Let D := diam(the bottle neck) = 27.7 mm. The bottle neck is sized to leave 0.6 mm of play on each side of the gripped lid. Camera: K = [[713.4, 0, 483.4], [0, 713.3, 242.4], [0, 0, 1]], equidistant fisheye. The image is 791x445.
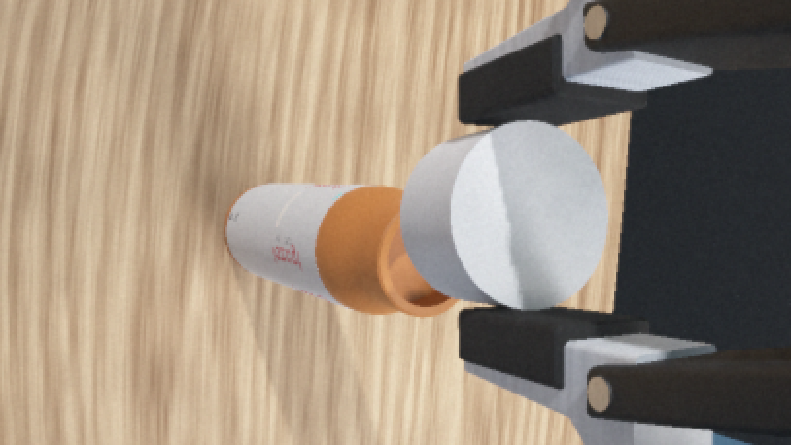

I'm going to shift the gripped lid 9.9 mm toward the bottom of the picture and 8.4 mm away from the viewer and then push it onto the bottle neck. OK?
Not yet. Swing the gripped lid's back end 3° toward the bottom of the picture and 7° away from the viewer, pivoting on its leading end. Then make that move, and push it straight on.
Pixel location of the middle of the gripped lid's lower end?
(475, 218)
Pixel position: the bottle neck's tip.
(430, 259)
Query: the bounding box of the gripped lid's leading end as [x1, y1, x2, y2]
[399, 136, 544, 301]
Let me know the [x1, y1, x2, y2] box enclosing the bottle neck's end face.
[380, 202, 475, 315]
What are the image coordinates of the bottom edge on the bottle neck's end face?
(422, 315)
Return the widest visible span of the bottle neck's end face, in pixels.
113 px
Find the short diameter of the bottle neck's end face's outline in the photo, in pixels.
94 px
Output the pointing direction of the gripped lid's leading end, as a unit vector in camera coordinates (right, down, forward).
[-0.50, 0.00, 0.87]
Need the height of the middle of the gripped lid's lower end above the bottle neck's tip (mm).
27.4 mm
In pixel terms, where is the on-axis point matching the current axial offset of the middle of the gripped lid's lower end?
(502, 272)
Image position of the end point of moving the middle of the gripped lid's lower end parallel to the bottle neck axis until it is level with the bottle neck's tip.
(404, 212)
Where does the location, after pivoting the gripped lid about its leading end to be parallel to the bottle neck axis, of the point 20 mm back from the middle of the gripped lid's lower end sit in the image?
(544, 224)
